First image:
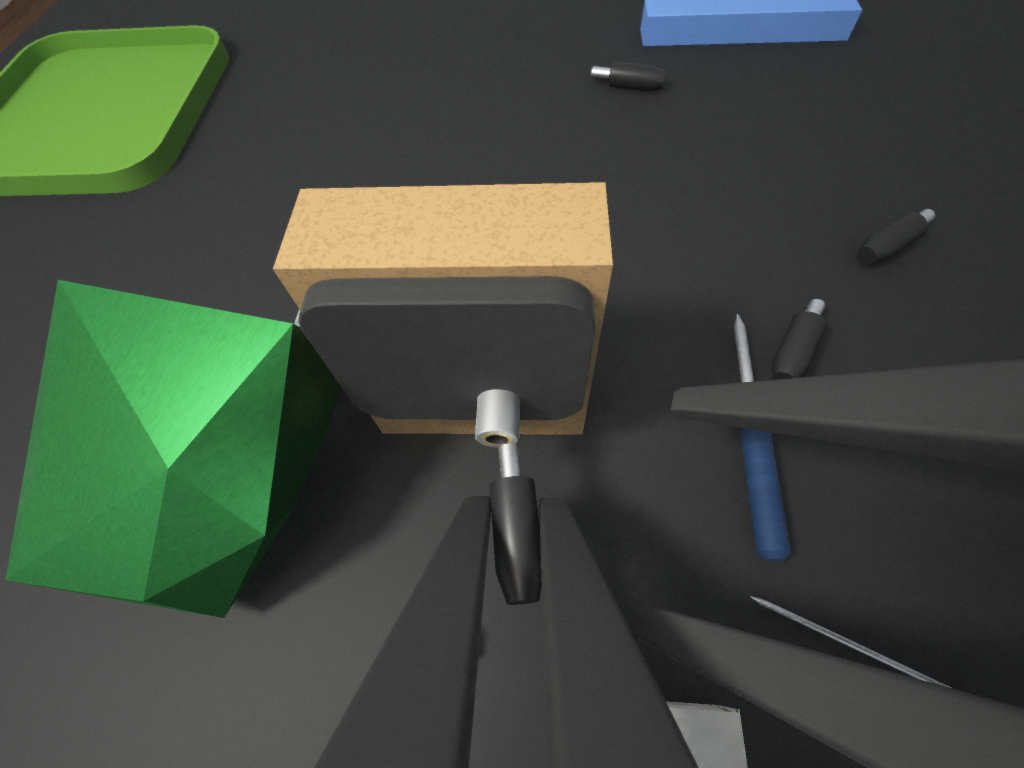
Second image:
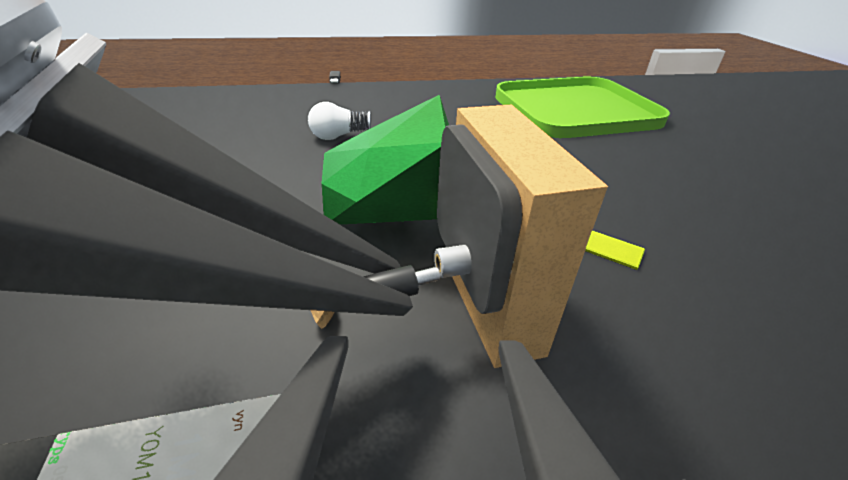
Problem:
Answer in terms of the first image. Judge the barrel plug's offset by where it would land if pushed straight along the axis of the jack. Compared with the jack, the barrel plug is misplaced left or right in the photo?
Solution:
Right
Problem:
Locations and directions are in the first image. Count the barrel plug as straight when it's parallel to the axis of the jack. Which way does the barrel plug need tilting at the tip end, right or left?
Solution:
Right
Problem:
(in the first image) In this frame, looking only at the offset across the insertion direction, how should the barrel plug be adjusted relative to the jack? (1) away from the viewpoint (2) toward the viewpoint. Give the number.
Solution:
2
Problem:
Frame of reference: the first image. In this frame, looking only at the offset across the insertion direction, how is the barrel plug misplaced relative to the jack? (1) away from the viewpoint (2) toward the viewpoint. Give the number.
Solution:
1
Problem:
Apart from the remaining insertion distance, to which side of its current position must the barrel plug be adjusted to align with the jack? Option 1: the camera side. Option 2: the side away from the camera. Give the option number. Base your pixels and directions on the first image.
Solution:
1
